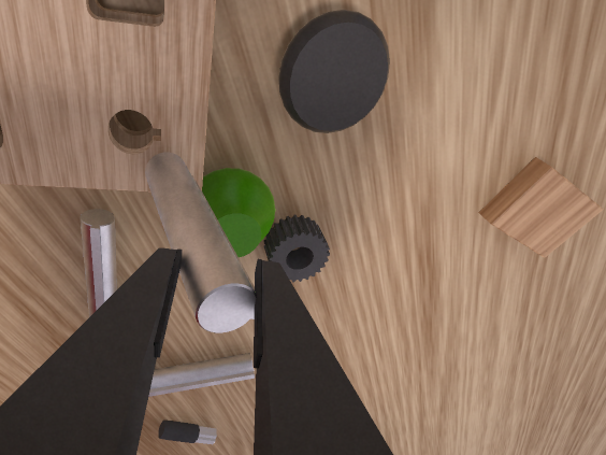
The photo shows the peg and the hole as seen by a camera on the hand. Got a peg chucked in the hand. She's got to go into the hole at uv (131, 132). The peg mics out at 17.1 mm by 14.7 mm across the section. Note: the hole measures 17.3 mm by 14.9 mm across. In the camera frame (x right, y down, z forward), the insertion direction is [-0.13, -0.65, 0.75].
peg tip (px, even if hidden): (166, 172)
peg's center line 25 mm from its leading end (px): (181, 205)
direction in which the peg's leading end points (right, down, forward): [-0.32, -0.62, 0.72]
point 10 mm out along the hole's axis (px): (129, 144)
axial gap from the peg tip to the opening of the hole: 2.1 mm
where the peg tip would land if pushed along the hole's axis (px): (166, 169)
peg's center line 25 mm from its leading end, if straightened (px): (165, 207)
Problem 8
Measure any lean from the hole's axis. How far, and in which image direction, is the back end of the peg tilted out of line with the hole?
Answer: 11° to the right
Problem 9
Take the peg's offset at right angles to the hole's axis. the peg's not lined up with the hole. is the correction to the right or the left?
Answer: to the left
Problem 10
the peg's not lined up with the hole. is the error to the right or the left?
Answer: to the right
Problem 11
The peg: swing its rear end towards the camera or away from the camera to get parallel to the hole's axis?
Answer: away
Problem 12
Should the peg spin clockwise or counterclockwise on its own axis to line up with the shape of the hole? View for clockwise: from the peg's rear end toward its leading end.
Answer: counterclockwise
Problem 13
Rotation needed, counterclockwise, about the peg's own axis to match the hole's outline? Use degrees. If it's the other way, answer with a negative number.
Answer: 19
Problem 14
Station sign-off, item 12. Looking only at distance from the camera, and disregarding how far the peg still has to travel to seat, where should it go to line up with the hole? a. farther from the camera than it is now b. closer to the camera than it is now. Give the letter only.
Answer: b
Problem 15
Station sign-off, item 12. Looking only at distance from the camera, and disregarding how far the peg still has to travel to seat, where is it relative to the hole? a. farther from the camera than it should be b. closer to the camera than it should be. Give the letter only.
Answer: a
